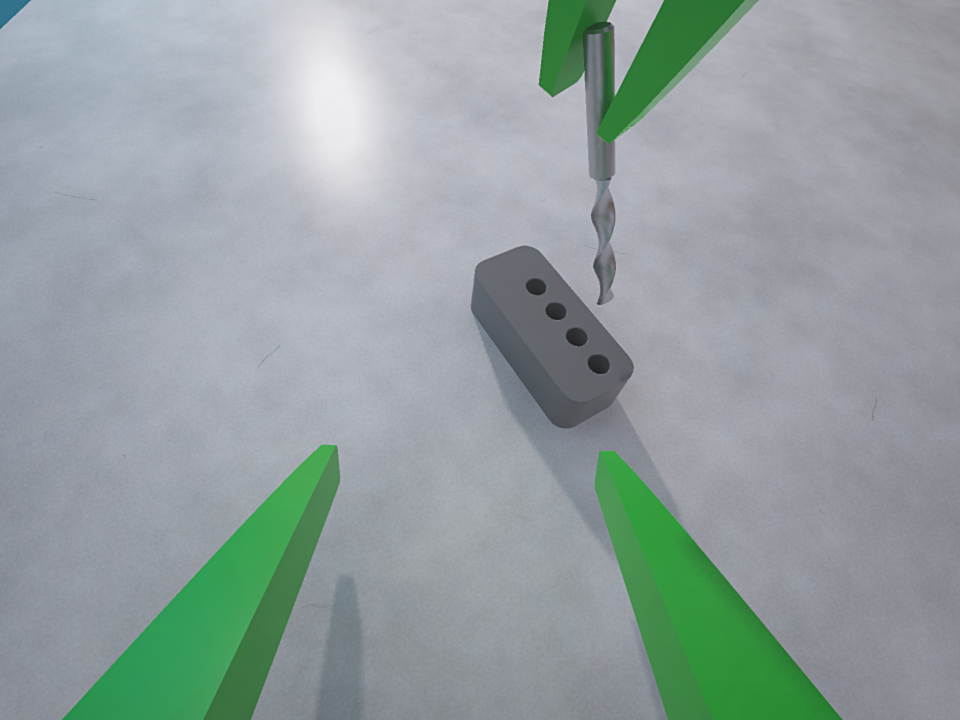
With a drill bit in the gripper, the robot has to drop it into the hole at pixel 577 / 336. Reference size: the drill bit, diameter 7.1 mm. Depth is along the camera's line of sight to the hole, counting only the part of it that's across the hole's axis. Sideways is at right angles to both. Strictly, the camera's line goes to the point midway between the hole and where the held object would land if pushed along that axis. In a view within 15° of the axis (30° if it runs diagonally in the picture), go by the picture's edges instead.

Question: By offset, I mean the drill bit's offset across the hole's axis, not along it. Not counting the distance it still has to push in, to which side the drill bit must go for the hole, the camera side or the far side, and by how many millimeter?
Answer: To the camera side, 10 mm.
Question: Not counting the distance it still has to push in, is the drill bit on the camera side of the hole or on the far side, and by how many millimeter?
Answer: On the far side, 10 mm.
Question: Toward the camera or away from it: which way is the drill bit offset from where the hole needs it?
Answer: Away
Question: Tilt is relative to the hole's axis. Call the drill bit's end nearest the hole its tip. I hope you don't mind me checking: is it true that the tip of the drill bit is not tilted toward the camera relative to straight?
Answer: No
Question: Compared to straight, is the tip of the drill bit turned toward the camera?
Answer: Yes
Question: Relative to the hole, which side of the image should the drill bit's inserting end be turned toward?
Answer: Left
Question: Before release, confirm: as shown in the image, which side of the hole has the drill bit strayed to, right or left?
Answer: Right
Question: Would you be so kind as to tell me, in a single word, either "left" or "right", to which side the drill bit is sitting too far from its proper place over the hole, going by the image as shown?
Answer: right
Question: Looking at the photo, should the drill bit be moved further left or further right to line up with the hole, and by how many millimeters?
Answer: Further left, 3 mm
